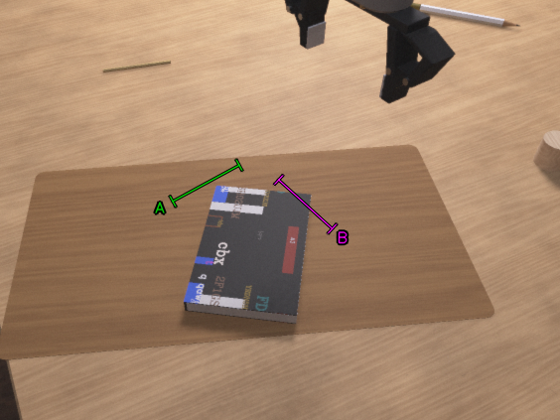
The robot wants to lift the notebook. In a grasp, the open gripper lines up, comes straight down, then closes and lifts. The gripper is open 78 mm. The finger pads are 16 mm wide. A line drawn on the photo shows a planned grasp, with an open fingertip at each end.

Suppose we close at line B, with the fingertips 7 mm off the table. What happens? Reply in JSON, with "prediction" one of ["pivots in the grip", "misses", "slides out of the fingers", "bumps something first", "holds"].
{"prediction": "slides out of the fingers"}
